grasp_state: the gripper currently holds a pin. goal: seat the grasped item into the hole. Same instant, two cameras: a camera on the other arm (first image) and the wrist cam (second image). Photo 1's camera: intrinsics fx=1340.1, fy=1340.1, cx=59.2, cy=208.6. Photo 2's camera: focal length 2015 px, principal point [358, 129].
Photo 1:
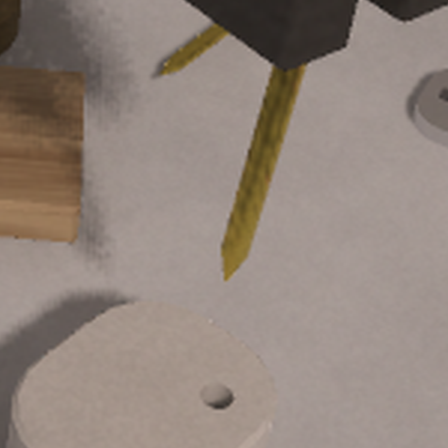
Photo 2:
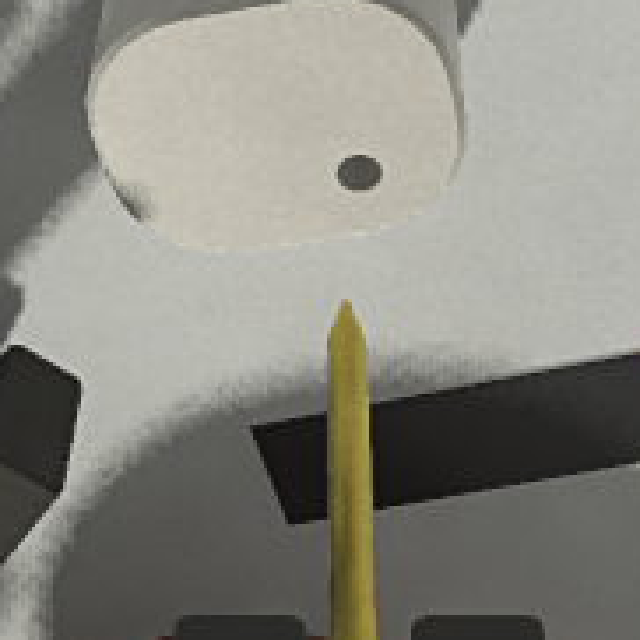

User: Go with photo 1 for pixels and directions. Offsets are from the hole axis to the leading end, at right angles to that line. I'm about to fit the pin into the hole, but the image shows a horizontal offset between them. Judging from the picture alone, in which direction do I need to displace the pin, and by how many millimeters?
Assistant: Right, 2.1 mm.

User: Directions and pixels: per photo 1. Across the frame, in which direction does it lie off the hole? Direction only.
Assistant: left

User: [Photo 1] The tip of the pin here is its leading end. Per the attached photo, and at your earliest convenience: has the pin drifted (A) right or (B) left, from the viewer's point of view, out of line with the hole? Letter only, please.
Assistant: B

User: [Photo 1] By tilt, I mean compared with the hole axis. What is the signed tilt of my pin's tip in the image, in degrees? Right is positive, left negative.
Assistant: -2°
